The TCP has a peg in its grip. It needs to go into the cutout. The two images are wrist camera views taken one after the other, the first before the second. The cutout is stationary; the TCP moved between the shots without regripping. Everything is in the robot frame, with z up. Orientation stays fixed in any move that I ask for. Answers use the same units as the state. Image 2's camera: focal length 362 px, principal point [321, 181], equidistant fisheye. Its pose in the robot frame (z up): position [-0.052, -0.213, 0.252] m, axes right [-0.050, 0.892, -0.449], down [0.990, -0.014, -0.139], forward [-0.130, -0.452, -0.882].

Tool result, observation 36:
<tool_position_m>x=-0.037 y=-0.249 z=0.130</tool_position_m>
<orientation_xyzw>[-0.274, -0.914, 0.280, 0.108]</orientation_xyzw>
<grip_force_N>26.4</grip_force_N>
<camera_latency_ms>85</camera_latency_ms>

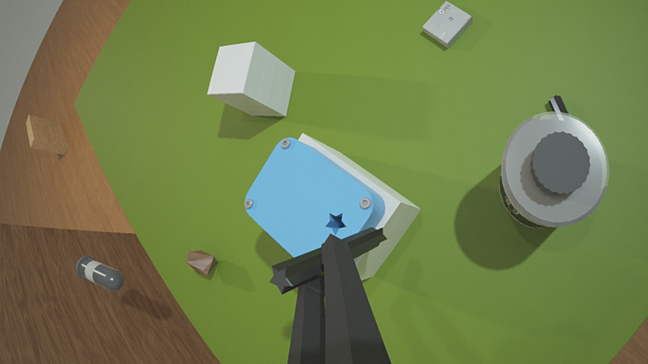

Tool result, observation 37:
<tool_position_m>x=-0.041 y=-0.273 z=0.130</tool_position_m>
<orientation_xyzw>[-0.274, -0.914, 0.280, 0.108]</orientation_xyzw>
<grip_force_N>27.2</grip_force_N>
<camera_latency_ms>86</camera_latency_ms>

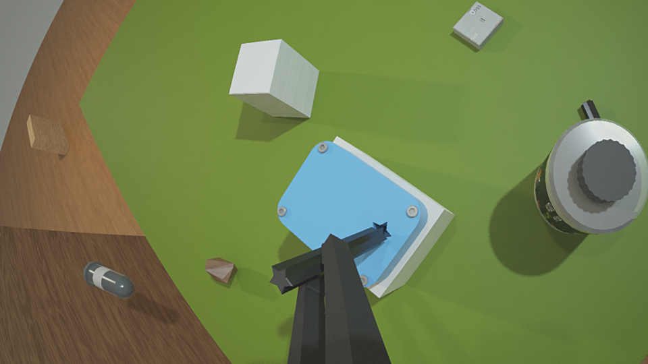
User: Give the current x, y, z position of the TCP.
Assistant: x=-0.041 y=-0.273 z=0.130

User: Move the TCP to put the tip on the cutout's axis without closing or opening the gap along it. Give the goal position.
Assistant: x=-0.043 y=-0.273 z=0.130
